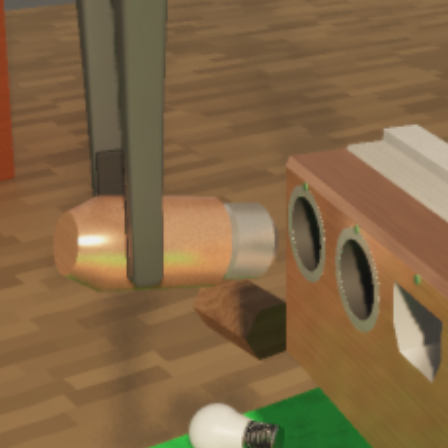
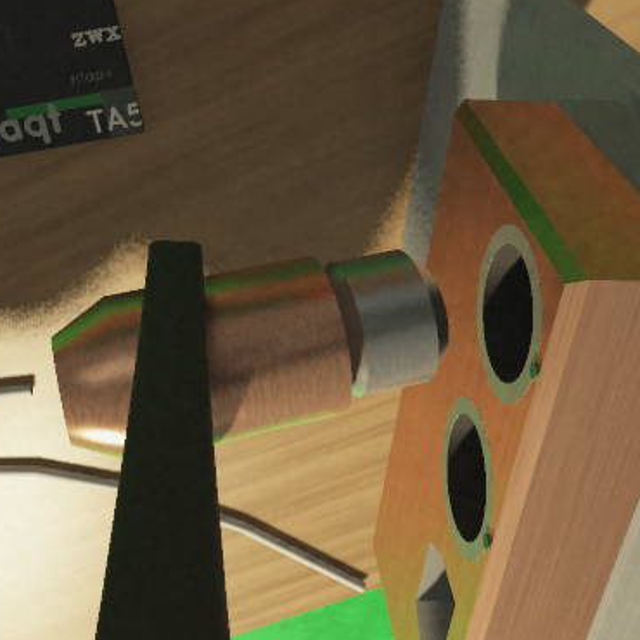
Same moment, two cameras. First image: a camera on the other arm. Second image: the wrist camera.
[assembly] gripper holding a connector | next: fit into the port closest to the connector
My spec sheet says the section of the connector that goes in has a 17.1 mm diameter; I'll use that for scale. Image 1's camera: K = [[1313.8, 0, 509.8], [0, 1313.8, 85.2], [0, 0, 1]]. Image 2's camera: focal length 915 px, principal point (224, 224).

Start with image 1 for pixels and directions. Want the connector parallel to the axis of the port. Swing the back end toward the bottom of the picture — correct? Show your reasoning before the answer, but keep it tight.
Leading end at (264, 240)
30 mm back along its center line: (142, 242)
If it were straight, that would be at (133, 262)
The difference has a component of 18.4 px toward the top of the picture
At about 4.63 px/mm, that's 18.4 / 4.63 = 4.0 mm
Its back end leans asin(4.0 / 30) = 8° that way, so its leading end points toward the bottom of the picture
Answer: yes

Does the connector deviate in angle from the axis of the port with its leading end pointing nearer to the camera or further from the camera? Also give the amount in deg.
further, 12°
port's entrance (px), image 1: (306, 233)
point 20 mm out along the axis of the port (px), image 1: (223, 247)
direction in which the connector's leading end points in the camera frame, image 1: [0.75, 0.06, 0.65]
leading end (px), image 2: (428, 311)
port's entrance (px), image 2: (506, 313)
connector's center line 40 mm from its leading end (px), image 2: (118, 378)
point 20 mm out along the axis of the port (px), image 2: (351, 308)
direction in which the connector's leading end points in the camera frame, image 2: [0.97, -0.19, 0.16]
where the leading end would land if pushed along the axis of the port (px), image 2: (506, 313)
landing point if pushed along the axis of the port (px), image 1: (306, 233)

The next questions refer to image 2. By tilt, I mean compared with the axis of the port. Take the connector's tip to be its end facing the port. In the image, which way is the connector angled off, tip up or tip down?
Tip up

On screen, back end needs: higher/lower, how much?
Higher, 13°
